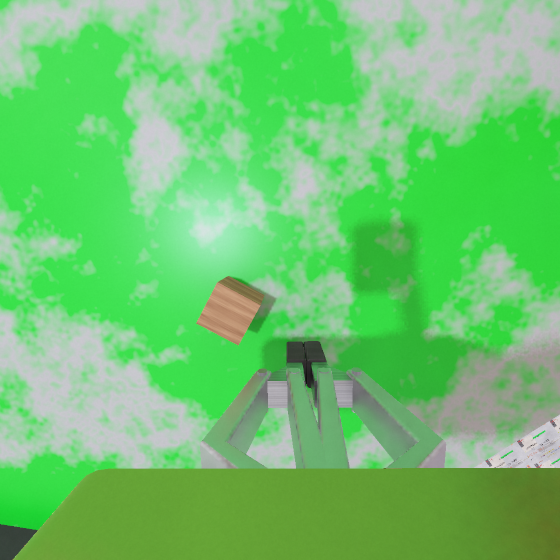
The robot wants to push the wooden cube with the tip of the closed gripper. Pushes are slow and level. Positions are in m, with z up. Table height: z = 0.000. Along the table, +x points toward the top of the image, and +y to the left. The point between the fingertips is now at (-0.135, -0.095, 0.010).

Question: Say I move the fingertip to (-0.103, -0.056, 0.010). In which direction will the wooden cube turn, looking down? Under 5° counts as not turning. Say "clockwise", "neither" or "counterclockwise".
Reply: counterclockwise

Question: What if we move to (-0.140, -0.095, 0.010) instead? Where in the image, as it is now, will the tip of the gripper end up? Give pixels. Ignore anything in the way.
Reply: (303, 360)

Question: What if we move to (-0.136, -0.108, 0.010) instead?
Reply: (324, 354)

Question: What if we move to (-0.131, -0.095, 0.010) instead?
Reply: (303, 347)
